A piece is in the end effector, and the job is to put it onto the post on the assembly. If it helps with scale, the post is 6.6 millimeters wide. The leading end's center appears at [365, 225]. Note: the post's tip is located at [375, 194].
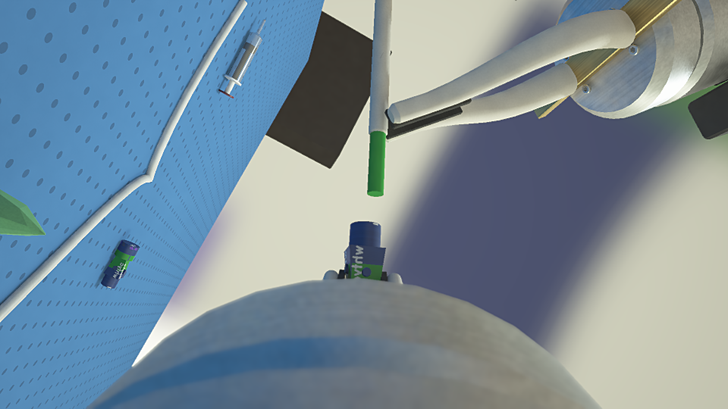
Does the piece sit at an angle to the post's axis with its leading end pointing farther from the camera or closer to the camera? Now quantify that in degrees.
0.0°
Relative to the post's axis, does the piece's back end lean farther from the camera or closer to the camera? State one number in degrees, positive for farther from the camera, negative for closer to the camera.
0.0
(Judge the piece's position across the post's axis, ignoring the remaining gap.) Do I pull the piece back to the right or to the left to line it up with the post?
right
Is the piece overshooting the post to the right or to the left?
left
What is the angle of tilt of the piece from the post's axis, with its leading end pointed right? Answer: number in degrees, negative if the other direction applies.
0.0
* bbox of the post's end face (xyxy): [367, 191, 383, 196]
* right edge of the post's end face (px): [383, 194]
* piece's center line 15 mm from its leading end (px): [363, 262]
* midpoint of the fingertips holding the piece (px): [362, 281]
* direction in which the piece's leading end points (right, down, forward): [0.05, -0.95, 0.31]
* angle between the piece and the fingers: 65.6°
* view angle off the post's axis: 70.4°
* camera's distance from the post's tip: 18.7 cm
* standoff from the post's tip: 12.6 mm
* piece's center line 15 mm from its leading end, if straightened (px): [363, 262]
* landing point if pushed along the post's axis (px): [367, 194]
